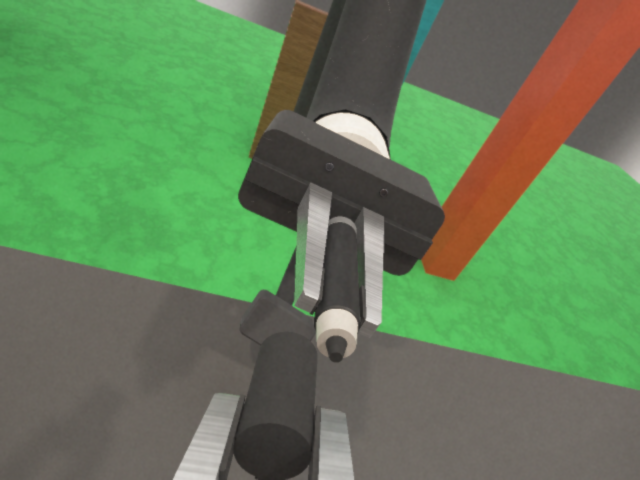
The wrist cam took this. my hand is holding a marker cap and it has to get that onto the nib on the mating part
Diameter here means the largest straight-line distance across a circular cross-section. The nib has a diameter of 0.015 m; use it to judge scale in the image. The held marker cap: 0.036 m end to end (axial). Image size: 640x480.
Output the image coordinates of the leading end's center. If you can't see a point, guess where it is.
(288, 355)

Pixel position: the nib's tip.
(336, 357)

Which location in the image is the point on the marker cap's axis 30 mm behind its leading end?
(275, 433)

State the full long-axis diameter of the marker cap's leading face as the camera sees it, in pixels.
59 px

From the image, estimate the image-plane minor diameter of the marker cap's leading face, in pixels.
48 px

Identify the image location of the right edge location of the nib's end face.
(342, 358)

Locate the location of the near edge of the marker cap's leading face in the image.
(289, 331)

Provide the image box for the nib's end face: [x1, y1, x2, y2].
[329, 352, 342, 362]

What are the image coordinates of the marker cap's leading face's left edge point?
(258, 353)

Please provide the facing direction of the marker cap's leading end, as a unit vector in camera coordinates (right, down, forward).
[0.04, -0.38, 0.92]

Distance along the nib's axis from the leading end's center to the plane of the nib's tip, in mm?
6 mm

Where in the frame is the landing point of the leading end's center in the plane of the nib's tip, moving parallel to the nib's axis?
(290, 342)

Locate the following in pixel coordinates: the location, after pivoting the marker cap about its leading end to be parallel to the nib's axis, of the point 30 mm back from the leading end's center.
(273, 441)

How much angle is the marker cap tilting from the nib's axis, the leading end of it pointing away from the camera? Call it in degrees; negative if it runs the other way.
5.1

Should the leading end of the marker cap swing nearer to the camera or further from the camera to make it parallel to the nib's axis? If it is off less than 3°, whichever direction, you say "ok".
Nearer

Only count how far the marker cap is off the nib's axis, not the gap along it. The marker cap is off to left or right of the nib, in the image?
Left

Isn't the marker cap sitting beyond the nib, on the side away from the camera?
No

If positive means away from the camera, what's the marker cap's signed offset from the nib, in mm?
-4 mm
